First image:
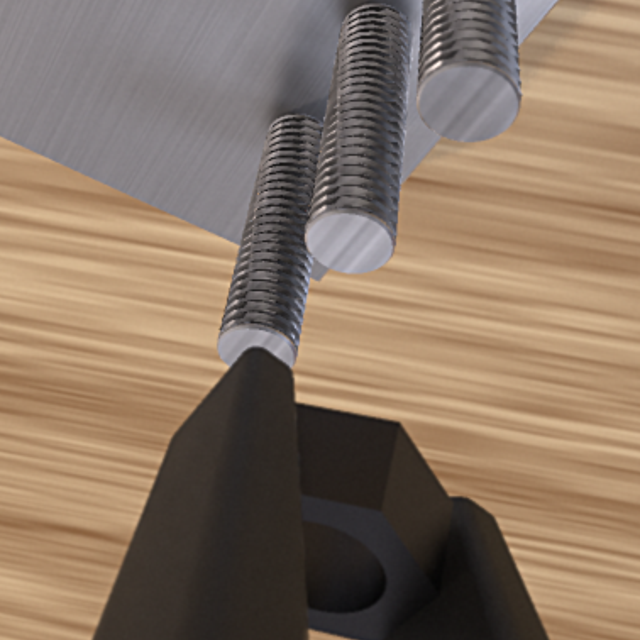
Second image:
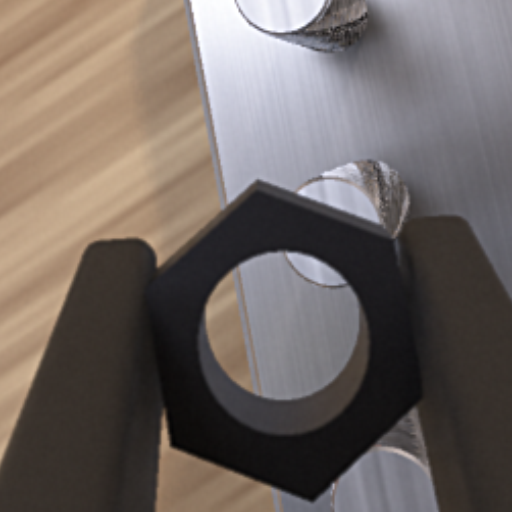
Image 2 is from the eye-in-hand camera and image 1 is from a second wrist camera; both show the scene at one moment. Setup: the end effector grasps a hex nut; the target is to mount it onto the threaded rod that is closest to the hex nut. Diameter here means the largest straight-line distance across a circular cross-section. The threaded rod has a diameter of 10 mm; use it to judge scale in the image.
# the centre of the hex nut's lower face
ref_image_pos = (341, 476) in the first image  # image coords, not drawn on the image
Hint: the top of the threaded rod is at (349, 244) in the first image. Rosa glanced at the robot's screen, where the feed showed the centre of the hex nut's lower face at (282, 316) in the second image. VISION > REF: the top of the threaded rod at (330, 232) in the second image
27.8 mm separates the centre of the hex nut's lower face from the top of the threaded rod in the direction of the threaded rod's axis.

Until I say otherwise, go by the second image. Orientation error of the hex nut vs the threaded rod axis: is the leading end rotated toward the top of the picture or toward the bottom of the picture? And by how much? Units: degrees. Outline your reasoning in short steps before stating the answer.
Leading end at (282, 316)
10 mm back along its center line: (284, 347)
If it were straight, that would be at (257, 342)
The difference has a component of 4.4 px toward the bottom of the picture
At about 17.66 px/mm, that's 4.4 / 17.66 = 0.2 mm
Its rear end leans asin(0.2 / 10) = 1° that way, so its leading end points toward the top of the picture
=> 1 deg up
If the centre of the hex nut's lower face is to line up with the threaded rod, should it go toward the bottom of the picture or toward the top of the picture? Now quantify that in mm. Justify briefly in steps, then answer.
Leading end at (282, 316), threaded rod at (330, 232)
Gap along the axis ≈ 27.8 mm
Pushed straight on, it lands at (330, 268)
Its miss has a component of 36.0 px toward the bottom of the picture
Scale that way ≈ 11.78 px/mm
Offset = 36.0 / 11.78 = 3.1 mm
=> 3.1 mm up
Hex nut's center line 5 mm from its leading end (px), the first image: (328, 528)
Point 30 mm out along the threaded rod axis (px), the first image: (314, 513)
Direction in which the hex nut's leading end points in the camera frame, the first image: [0.24, -0.48, 0.85]
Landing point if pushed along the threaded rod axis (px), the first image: (368, 230)
